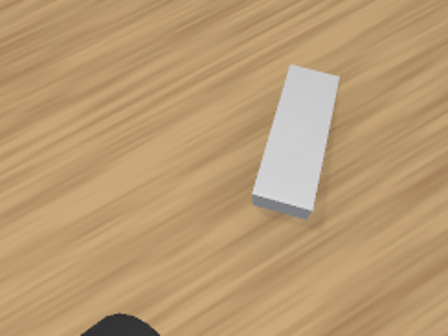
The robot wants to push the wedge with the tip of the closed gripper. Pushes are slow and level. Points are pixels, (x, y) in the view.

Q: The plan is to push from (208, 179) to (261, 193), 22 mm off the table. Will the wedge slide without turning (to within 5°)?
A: No
